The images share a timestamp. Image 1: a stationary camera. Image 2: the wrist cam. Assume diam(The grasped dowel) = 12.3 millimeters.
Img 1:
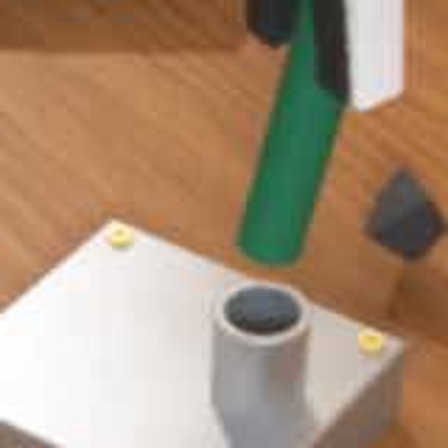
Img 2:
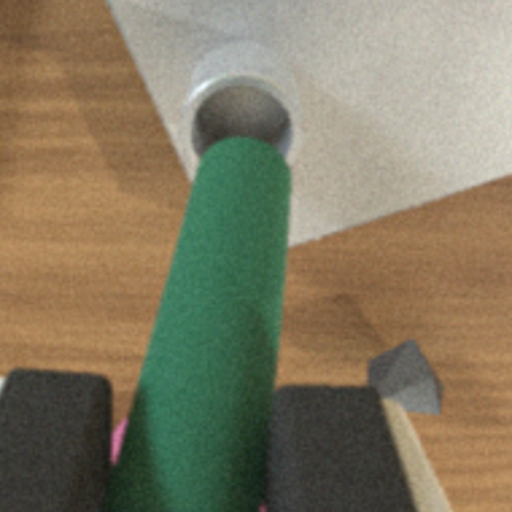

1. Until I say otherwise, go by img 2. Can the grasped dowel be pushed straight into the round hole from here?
No. Tilt the grasped dowel's back end 4° right and 10° toward the camera, pivoting on its tip. Then slide it straight in.
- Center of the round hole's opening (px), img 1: [262, 310]
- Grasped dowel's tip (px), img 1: [267, 249]
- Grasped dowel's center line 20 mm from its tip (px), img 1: [294, 157]
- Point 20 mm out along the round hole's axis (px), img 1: [268, 224]
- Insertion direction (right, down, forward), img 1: [0.03, 0.70, 0.71]
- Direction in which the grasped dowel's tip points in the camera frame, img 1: [-0.15, 0.71, 0.69]
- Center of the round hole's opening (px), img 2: [241, 134]
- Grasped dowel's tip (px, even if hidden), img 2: [244, 175]
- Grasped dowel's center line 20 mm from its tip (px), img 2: [227, 278]
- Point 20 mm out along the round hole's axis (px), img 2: [239, 190]
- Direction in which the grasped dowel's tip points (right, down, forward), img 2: [0.21, -0.61, 0.76]
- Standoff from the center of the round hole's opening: 14 mm
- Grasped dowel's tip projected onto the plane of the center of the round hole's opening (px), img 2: [245, 139]
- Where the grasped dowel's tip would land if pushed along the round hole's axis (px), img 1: [263, 308]
